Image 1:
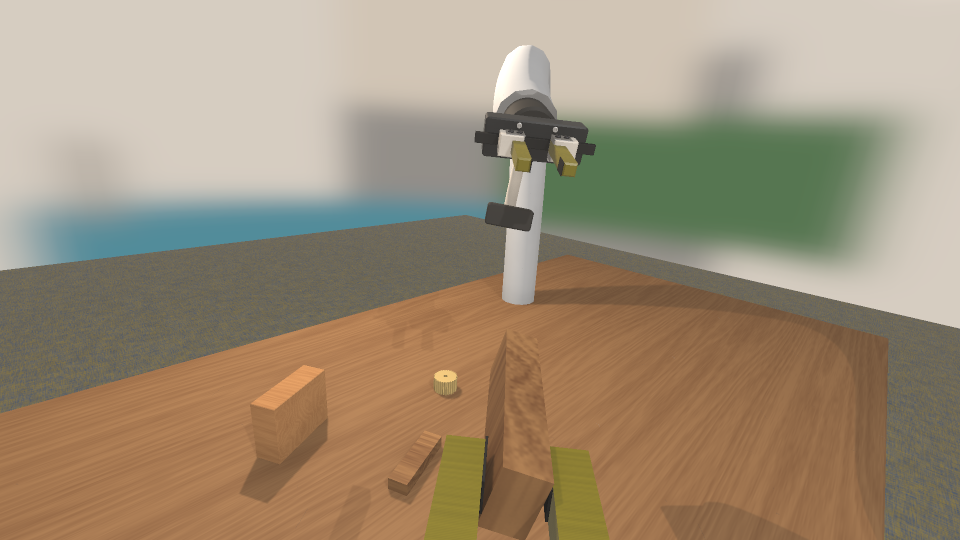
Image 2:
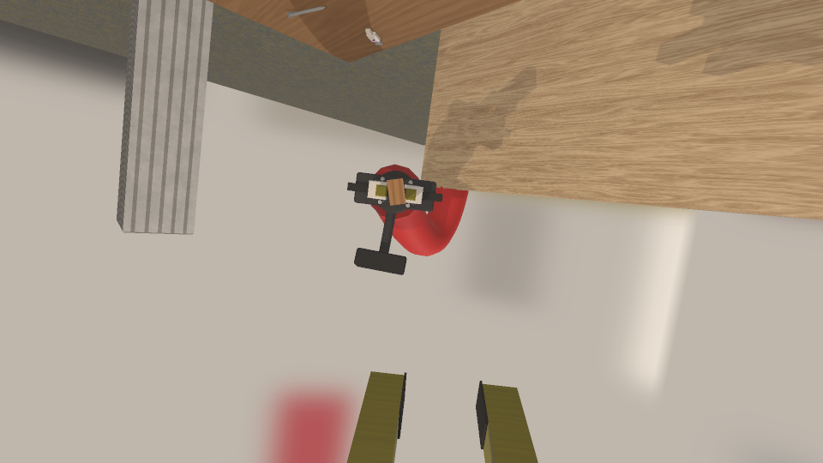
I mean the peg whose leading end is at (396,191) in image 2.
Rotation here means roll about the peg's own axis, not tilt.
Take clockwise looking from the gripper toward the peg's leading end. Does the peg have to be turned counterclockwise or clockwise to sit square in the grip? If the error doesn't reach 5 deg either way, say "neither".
counterclockwise

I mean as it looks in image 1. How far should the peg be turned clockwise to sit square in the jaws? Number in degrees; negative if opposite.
-14

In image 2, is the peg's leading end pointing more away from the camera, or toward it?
toward
